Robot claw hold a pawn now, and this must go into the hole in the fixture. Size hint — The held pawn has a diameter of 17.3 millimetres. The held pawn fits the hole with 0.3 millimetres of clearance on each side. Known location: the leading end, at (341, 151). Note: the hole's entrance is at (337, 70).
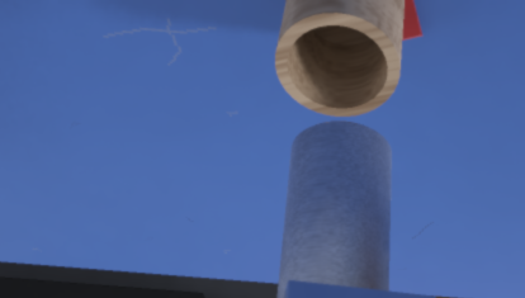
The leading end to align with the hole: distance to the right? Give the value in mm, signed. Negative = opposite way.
-2.5
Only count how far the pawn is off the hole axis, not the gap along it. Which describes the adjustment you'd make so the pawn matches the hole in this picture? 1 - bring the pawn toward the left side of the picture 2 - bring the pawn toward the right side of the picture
1
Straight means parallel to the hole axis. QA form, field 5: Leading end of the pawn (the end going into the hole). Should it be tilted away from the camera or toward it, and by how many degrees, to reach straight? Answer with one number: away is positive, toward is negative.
5°
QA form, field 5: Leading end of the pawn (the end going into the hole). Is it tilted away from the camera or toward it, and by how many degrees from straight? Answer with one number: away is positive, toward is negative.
-5°
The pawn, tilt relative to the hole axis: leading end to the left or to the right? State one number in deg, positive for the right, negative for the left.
-3
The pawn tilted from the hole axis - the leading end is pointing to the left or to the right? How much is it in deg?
3 degrees left
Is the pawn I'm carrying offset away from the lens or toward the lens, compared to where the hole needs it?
It's offset away from the lens.
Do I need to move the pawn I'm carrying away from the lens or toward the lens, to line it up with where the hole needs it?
I need to move it toward the lens.
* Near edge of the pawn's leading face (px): (346, 121)
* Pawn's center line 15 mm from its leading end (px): (337, 230)
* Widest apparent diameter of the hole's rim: 101 px
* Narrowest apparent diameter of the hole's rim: 82 px
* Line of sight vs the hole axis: 42 degrees
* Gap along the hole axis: 14.6 mm
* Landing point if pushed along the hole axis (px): (348, 89)
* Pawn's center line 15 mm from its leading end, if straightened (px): (333, 225)
